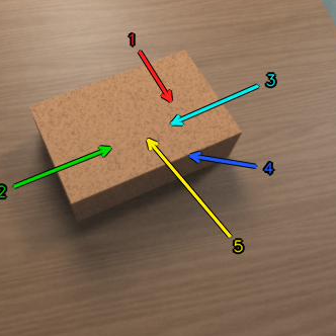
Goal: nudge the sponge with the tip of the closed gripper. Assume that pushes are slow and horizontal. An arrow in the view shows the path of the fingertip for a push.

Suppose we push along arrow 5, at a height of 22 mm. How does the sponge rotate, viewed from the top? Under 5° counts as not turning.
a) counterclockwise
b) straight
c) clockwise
b
